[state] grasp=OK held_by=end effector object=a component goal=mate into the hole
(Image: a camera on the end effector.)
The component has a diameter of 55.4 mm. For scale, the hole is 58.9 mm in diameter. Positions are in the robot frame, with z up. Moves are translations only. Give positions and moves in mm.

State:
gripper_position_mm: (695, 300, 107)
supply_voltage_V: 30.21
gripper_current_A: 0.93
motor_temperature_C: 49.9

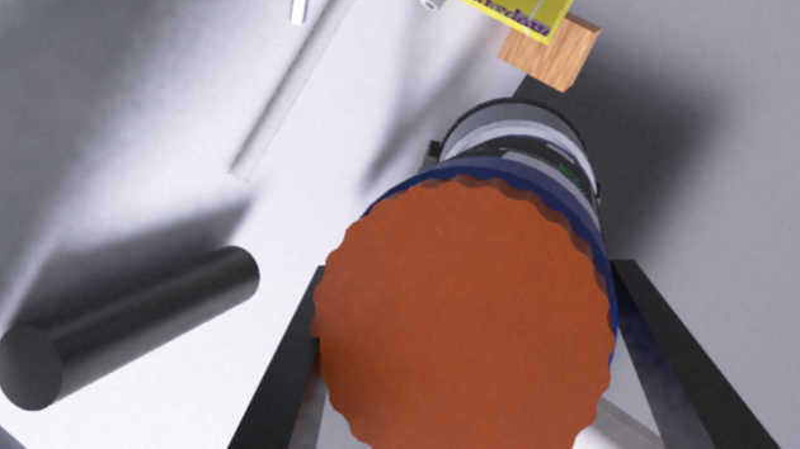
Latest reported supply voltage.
30.21 V

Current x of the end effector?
695

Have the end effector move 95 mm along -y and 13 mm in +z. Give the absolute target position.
(695, 205, 120)
